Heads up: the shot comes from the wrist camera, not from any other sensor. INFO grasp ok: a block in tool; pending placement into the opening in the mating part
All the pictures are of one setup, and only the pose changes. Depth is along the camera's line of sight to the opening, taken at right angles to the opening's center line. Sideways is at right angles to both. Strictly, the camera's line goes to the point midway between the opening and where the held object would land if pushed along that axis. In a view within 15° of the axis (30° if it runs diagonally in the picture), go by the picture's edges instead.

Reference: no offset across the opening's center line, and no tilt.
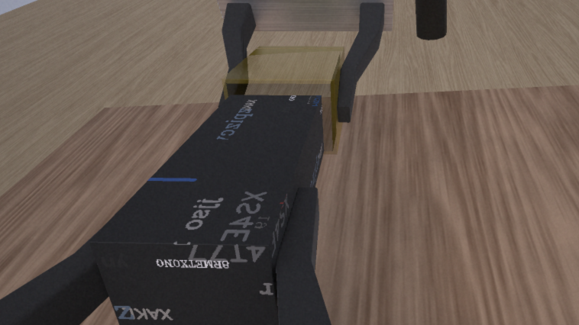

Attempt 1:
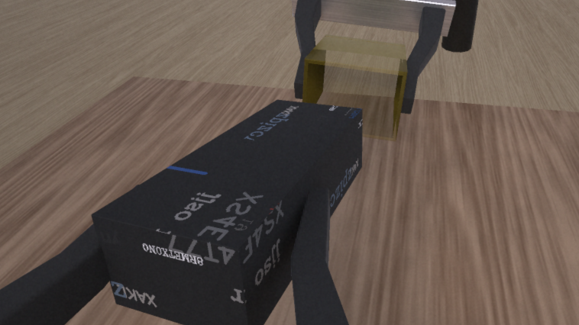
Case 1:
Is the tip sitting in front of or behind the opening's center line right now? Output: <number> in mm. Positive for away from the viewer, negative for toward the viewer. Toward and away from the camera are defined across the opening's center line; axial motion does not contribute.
7.5
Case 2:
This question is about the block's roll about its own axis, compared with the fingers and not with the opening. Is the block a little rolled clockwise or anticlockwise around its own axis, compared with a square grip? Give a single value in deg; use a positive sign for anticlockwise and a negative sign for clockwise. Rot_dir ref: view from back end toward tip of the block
-0.4
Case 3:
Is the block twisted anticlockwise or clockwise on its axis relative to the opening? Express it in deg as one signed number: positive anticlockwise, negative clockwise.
6.6
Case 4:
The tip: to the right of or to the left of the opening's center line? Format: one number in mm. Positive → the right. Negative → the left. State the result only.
-7.9
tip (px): (319, 132)
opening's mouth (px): (351, 101)
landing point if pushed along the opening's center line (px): (329, 109)
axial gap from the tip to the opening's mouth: 23.7 mm

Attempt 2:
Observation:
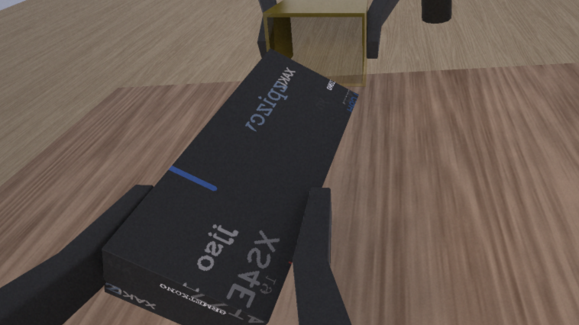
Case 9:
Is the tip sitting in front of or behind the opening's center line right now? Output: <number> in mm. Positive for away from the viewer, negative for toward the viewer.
7.0
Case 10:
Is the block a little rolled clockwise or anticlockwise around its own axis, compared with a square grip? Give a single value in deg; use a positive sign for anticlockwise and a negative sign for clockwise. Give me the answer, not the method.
-25.8
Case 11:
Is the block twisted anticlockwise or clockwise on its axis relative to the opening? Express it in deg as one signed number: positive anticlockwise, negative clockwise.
-27.3
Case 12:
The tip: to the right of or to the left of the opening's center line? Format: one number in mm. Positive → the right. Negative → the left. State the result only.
3.4
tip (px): (304, 94)
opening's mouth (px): (316, 51)
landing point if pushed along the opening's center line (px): (316, 68)
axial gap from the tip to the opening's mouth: 32.2 mm

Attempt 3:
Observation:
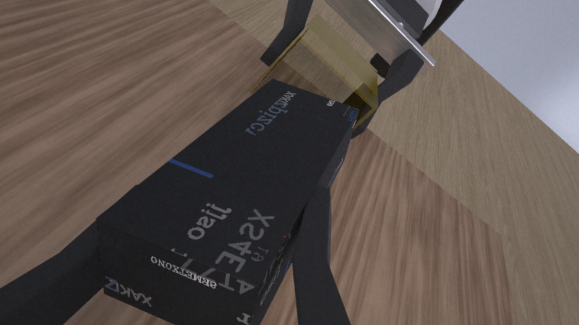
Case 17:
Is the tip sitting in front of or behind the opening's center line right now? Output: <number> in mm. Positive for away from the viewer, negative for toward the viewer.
2.3
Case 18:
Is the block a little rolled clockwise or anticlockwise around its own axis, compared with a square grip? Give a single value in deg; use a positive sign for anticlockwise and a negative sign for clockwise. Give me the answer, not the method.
-15.5
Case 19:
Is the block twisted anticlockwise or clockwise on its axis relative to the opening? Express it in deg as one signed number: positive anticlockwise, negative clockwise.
29.0
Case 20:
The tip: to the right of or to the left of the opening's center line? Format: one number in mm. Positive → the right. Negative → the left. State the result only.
1.7
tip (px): (309, 120)
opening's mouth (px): (312, 99)
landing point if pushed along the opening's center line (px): (314, 105)
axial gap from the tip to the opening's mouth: 14.6 mm

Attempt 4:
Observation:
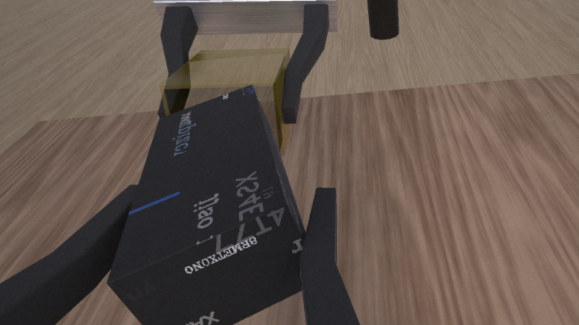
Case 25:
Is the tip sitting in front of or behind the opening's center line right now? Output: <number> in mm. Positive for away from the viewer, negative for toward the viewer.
-0.1
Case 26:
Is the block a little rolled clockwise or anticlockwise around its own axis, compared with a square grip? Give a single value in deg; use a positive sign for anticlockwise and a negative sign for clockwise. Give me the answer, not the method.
14.9
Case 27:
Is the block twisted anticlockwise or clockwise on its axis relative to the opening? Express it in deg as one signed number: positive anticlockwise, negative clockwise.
14.9
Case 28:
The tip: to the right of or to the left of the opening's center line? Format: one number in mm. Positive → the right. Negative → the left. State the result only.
-0.5
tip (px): (220, 127)
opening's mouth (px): (224, 122)
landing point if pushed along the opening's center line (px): (223, 121)
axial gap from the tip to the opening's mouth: 5.3 mm

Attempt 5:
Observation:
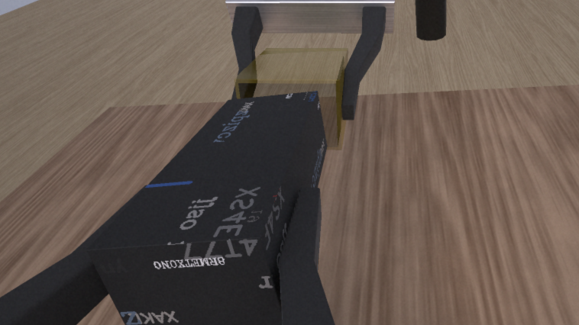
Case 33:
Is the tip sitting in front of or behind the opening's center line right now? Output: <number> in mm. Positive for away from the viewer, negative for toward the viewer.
-2.4
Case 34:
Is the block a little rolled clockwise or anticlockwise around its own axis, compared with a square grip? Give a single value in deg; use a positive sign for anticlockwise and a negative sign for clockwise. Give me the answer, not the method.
6.5
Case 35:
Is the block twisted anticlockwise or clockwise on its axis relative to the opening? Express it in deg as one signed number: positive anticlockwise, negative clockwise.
6.5
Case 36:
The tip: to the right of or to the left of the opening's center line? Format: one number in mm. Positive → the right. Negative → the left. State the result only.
-2.4
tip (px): (278, 123)
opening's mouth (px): (289, 116)
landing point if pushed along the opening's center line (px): (286, 109)
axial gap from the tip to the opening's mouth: 14.4 mm
